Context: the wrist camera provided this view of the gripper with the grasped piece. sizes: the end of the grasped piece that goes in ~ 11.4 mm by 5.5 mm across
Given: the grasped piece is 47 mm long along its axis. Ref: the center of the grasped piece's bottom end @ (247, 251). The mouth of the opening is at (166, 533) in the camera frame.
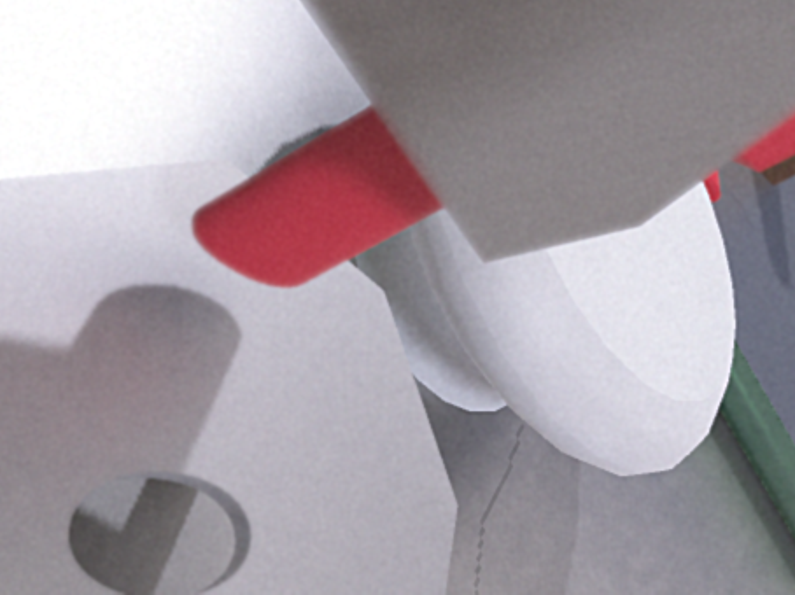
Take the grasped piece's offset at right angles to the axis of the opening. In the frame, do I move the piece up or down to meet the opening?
down

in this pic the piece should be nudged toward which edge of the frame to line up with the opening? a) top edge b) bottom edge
b

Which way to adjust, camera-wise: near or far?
Near.

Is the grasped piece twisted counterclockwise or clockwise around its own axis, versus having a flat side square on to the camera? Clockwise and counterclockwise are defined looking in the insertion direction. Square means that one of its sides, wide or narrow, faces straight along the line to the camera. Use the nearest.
clockwise

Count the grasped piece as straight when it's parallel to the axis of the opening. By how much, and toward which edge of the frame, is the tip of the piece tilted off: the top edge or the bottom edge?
4° toward the bottom edge

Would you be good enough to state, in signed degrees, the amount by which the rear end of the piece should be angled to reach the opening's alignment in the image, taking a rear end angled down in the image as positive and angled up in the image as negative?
+4°

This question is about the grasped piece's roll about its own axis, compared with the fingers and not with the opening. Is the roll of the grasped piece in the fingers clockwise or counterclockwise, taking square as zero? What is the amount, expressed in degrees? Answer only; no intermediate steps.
0°

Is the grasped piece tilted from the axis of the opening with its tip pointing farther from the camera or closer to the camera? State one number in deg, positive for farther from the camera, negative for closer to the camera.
-7

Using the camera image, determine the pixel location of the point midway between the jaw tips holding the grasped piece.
(534, 148)

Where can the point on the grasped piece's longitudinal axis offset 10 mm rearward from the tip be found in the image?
(360, 186)

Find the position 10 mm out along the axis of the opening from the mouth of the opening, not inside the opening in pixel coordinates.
(283, 494)

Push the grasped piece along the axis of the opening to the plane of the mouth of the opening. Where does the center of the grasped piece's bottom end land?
(201, 273)

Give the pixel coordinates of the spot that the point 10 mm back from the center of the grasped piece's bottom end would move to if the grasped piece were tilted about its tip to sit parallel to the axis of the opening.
(353, 198)
